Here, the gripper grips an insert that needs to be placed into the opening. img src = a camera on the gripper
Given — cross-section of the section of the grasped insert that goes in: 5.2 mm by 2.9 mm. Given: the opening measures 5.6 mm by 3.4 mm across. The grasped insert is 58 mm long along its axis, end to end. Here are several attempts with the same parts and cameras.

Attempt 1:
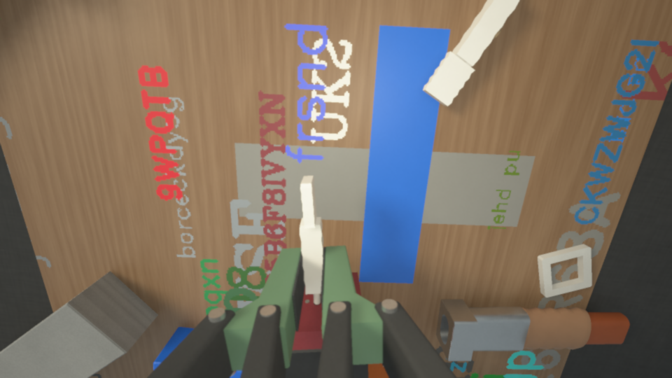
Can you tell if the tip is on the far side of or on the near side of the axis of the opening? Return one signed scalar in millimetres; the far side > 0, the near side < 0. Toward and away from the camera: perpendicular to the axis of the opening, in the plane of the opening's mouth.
0
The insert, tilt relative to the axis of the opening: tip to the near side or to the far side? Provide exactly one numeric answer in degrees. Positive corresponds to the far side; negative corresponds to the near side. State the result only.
0
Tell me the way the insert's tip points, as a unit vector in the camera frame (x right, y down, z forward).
[0.05, 0.95, 0.31]
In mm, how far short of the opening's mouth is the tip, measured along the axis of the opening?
0 mm

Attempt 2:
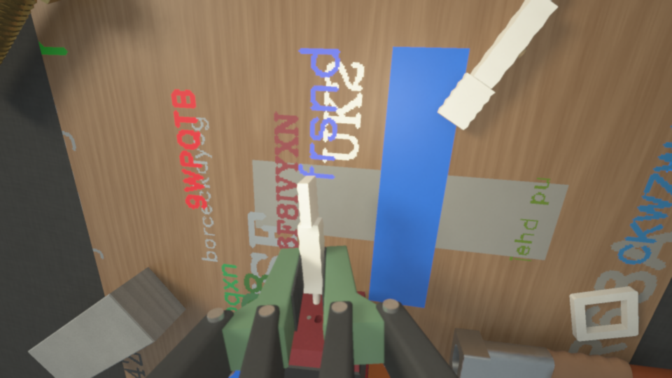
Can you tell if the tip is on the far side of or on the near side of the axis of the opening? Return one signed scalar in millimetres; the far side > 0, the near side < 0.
0
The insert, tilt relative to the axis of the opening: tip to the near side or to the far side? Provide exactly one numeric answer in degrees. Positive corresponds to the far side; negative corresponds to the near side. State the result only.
0
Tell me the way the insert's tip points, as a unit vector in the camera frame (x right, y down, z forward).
[0.05, 0.95, 0.31]
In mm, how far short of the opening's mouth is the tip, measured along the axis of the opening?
10 mm

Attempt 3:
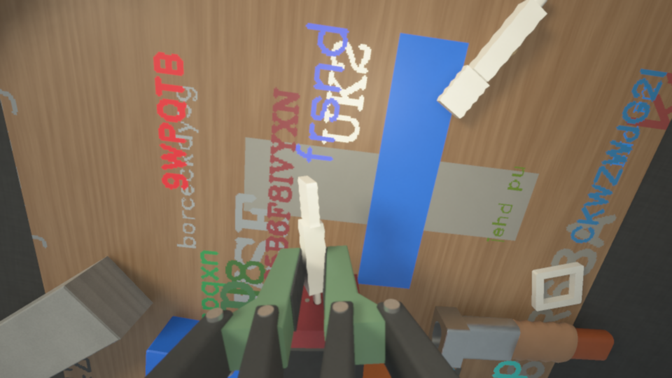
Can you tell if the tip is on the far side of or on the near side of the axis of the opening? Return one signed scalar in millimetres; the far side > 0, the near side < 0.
-1
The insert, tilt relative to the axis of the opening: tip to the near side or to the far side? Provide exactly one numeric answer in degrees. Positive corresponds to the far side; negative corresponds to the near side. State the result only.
-1
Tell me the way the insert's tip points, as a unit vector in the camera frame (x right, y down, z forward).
[0.05, 0.95, 0.31]
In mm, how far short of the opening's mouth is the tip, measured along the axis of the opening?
1 mm

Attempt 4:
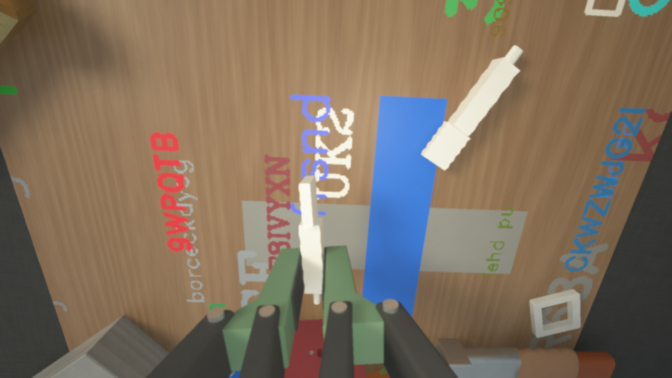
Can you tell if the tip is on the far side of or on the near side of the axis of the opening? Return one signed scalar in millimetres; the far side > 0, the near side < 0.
1
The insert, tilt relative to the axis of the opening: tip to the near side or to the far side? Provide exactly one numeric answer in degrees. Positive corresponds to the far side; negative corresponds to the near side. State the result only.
-1
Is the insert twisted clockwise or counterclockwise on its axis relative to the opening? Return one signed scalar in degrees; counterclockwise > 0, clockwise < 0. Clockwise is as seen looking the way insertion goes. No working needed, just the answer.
-6
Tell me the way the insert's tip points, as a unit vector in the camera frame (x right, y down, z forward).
[0.05, 0.95, 0.31]
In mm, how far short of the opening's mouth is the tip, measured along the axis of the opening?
30 mm

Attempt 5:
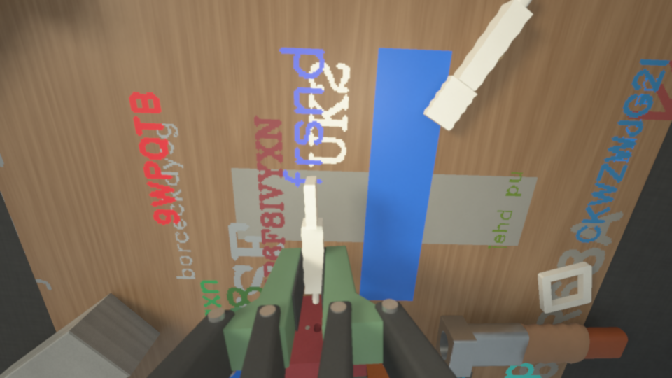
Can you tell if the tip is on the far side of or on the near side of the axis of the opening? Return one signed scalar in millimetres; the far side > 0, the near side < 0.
4
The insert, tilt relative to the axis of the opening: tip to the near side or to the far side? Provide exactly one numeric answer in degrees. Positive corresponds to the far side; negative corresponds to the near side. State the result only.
0
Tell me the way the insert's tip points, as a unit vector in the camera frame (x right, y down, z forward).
[0.01, 0.94, 0.34]
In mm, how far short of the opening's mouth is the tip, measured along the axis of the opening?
12 mm

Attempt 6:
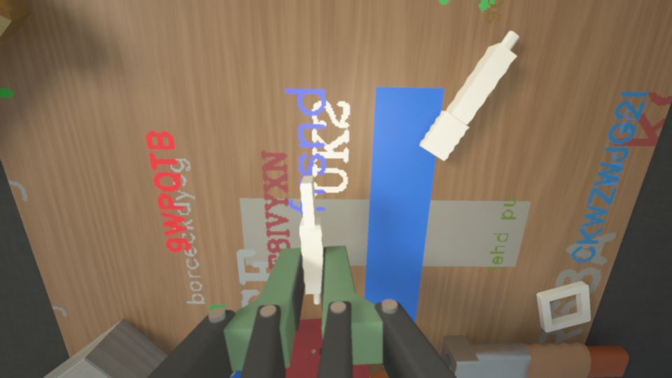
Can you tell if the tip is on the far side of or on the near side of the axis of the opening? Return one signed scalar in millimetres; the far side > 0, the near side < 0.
3
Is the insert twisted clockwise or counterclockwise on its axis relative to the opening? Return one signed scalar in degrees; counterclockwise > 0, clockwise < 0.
0
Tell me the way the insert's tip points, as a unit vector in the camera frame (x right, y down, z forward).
[0.05, 0.95, 0.31]
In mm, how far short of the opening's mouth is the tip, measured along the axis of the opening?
26 mm

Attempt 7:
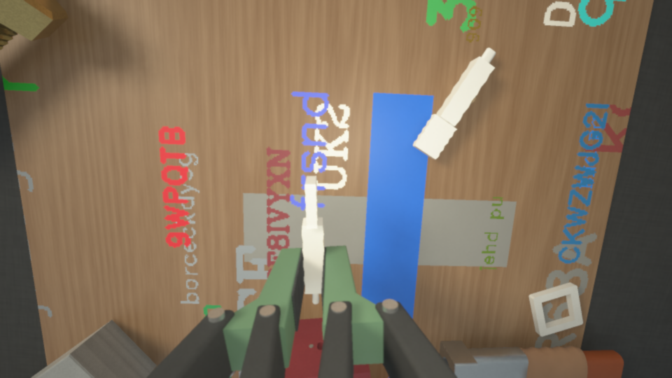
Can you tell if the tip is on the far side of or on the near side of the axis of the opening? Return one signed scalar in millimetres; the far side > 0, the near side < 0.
1
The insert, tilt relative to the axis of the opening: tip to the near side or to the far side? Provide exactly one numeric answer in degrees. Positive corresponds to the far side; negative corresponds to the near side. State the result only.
9
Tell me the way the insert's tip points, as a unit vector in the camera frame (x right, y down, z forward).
[0.01, 0.95, 0.33]
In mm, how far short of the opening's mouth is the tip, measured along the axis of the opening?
22 mm

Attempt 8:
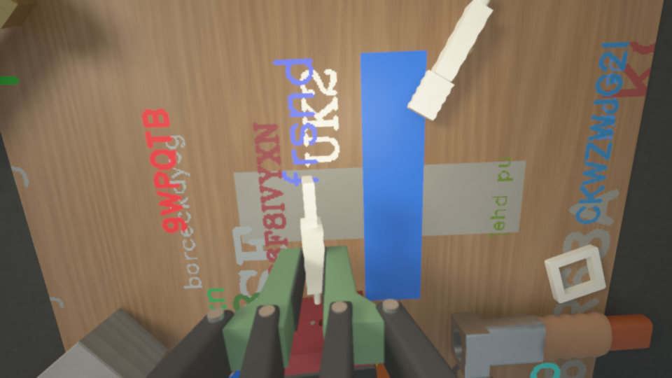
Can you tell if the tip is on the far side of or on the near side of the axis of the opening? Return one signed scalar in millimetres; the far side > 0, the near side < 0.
3
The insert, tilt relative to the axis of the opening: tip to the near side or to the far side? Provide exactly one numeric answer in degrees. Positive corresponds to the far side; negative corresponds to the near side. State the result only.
6
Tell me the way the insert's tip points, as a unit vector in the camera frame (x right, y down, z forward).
[0.05, 0.95, 0.31]
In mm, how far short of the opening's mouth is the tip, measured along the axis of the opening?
9 mm
